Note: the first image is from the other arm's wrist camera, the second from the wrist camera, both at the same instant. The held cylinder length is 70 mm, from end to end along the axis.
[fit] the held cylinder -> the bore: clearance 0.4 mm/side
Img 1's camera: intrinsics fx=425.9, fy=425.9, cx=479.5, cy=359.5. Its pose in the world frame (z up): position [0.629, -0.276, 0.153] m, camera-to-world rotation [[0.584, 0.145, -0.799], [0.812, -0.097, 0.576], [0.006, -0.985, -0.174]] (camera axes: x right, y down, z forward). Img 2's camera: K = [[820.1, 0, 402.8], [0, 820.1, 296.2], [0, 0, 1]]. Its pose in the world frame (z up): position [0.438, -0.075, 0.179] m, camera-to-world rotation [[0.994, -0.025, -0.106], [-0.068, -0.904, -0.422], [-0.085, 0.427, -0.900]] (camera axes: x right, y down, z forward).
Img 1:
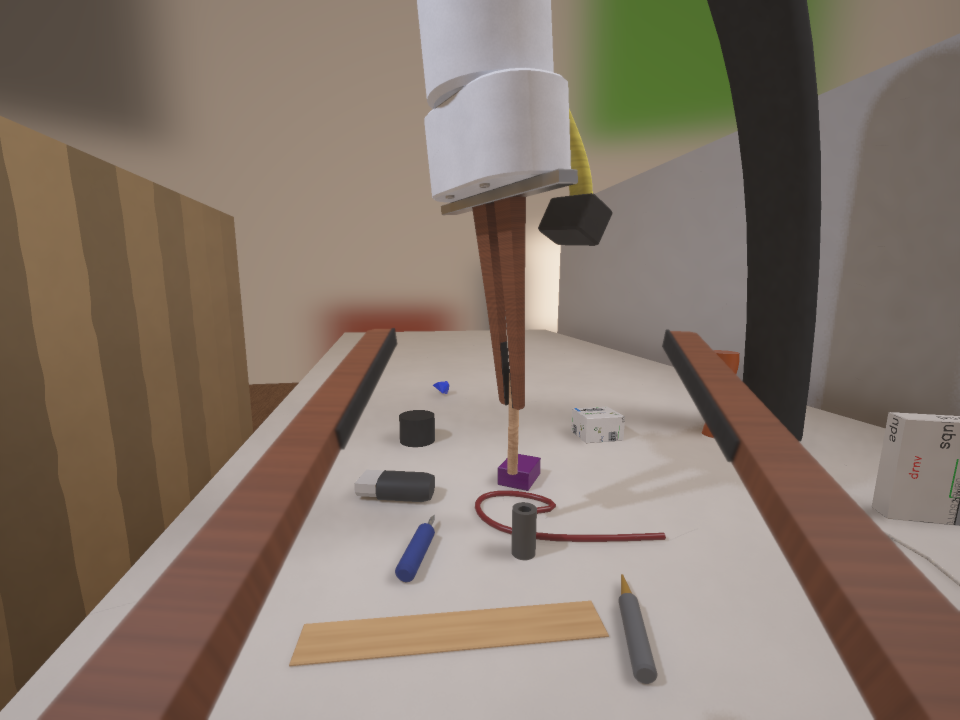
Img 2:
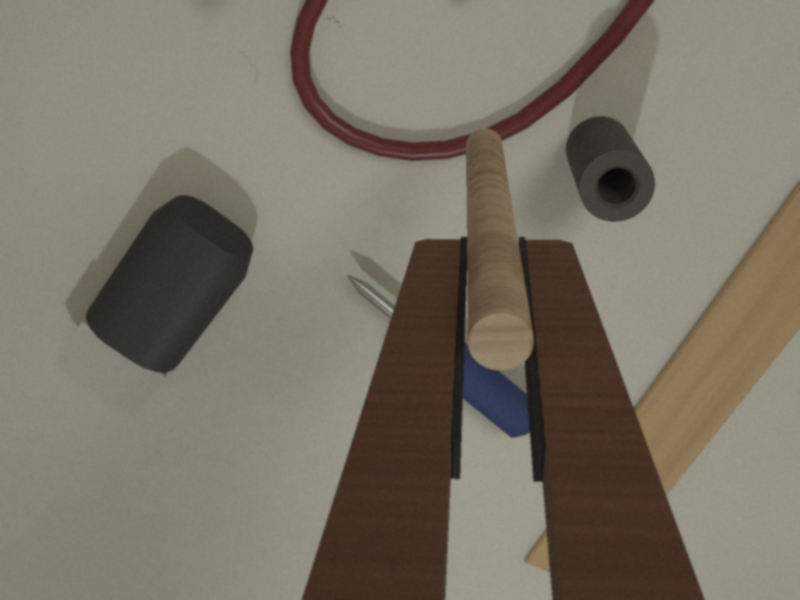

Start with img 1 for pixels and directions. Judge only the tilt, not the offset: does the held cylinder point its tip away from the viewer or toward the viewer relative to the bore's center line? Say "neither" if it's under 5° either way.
neither
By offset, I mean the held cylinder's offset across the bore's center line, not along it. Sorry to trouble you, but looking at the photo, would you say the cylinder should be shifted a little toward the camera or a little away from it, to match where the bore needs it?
toward
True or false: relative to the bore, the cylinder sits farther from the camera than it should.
True
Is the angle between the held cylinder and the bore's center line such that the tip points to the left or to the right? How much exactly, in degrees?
0°
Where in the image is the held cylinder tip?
[512, 472]
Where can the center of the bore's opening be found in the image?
[524, 508]
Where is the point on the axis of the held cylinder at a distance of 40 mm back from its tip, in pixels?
[513, 411]
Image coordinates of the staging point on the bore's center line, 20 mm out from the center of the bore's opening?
[525, 475]
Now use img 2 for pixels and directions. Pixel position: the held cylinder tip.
[484, 146]
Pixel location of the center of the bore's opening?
[617, 186]
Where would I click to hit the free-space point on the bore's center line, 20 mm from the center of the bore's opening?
[635, 223]
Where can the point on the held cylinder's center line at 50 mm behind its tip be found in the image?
[493, 259]
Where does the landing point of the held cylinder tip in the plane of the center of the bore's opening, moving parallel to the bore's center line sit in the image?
[483, 133]
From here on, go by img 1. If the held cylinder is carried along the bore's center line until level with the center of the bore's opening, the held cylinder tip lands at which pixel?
[512, 486]
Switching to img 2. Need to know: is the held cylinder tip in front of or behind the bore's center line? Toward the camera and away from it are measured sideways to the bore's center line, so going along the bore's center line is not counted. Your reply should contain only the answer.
In front
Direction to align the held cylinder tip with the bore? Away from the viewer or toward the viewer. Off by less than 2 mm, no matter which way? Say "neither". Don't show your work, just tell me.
Away
